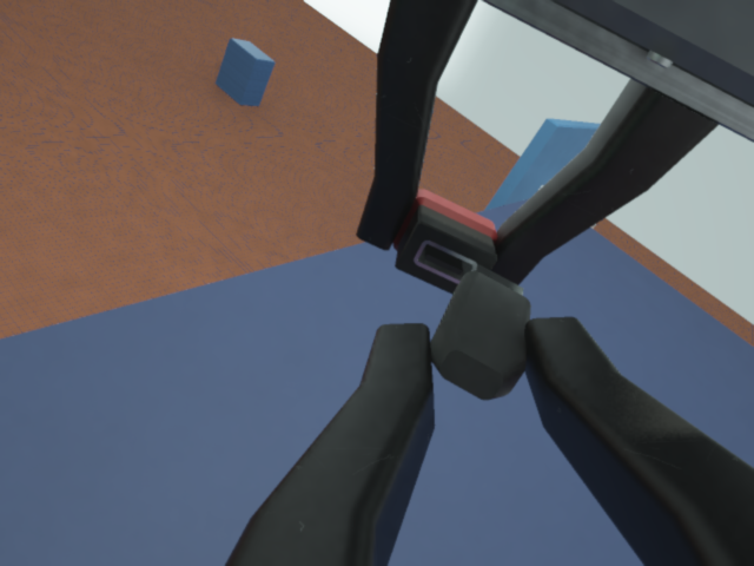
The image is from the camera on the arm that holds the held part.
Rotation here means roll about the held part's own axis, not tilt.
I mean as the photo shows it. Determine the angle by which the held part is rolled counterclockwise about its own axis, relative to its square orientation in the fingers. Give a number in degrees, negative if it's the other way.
-29
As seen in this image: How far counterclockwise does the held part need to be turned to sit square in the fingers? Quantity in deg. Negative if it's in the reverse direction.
29
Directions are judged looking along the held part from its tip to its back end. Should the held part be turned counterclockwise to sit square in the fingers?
no
